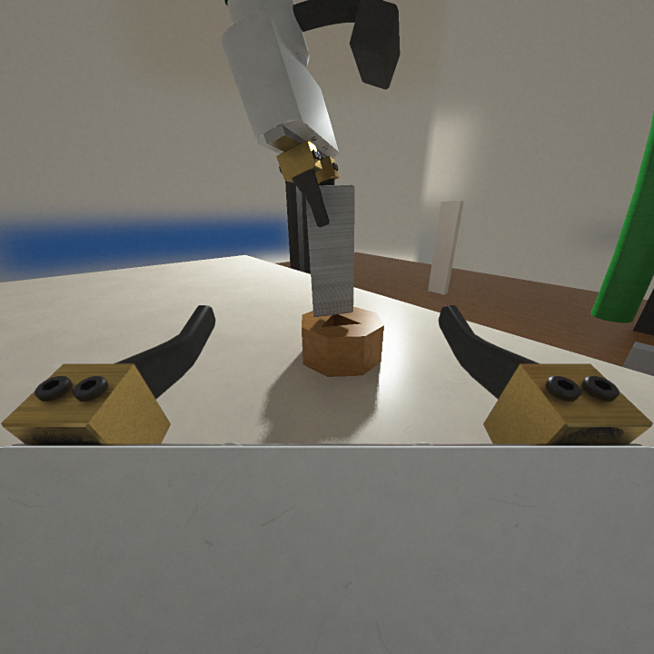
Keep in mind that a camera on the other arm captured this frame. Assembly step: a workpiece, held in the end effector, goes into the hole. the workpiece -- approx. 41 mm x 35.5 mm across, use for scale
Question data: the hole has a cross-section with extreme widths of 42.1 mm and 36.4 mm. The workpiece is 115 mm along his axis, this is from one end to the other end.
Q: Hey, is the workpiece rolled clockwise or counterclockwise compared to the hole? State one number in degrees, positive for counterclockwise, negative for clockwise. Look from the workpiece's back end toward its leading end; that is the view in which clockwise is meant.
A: 1
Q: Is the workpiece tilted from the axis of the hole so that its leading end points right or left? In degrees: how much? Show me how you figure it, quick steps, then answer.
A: Leading end at (331, 310)
50 mm back along its center line: (329, 262)
If it were straight, that would be at (331, 261)
The difference has a component of 1.5 px left
At about 1.05 px/mm, that's 1.5 / 1.05 = 1.4 mm
Its back end leans asin(1.4 / 50) = 2° that way, so its leading end points right
Final answer: 2° right
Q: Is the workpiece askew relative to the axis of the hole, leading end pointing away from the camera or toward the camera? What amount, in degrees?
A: 5° away
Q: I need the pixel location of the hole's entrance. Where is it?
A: (339, 320)
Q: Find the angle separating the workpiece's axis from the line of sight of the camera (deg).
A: 65
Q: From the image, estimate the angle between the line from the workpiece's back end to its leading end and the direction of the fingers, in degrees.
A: 20
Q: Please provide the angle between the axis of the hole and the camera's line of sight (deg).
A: 67
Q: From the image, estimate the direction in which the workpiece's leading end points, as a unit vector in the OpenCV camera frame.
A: [0.04, 0.88, 0.48]
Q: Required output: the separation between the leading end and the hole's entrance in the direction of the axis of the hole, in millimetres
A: 9.4
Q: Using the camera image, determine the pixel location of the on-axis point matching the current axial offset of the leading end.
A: (339, 312)
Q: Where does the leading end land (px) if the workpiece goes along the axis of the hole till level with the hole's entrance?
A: (331, 319)
